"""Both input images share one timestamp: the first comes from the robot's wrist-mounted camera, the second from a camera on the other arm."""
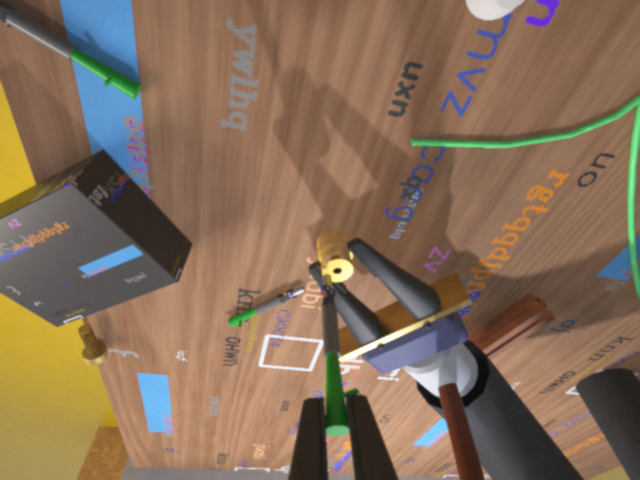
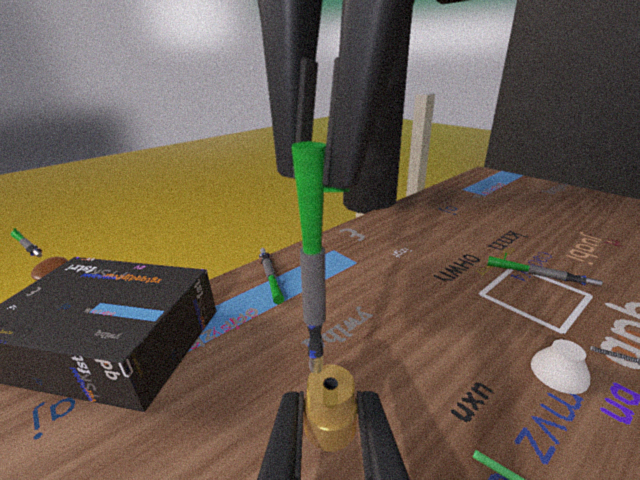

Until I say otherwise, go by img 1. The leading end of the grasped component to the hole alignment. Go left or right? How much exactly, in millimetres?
right, 5.9 mm

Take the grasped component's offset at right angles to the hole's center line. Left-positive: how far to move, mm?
-5.9 mm

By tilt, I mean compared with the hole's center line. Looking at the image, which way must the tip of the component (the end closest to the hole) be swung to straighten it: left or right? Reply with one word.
left

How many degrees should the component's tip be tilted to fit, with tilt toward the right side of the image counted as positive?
-2°

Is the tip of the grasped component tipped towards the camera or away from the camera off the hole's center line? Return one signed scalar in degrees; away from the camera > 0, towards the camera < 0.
+1
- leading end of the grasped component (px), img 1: (327, 276)
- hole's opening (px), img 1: (337, 270)
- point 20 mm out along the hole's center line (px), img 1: (341, 299)
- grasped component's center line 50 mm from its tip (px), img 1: (332, 362)
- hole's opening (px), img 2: (330, 383)
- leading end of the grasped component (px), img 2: (316, 368)
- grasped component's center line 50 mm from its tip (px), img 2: (312, 241)
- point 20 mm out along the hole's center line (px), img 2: (331, 341)
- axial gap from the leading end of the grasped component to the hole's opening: 3.6 mm
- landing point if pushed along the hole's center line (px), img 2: (316, 375)
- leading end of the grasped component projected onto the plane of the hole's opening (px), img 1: (326, 271)
